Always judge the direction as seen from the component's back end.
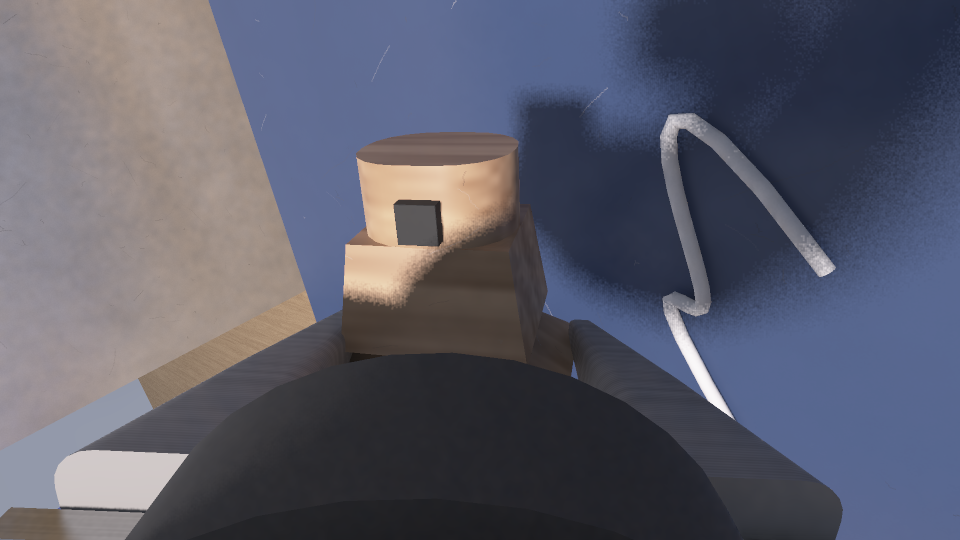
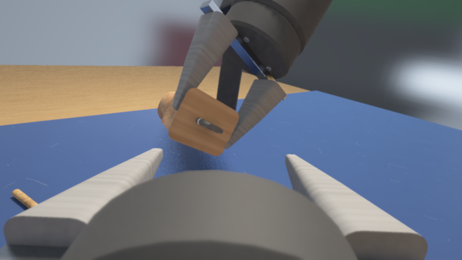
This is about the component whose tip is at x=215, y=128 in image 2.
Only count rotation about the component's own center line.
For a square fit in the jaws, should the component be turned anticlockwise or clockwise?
anticlockwise
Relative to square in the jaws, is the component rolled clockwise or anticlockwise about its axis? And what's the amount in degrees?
clockwise, 12.2°
